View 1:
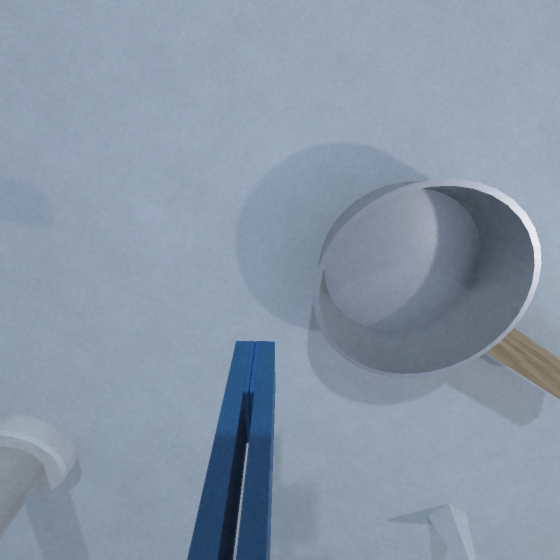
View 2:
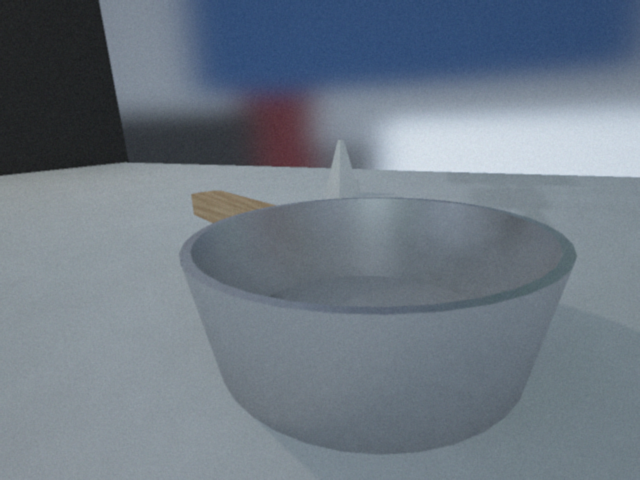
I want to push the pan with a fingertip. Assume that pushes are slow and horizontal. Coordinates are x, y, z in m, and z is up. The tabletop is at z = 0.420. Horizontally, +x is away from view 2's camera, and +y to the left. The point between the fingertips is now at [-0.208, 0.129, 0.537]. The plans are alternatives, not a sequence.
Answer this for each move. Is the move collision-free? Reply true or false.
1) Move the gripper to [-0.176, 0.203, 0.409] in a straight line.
false
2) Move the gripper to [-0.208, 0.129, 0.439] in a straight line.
true
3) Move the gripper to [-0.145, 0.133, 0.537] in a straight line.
true
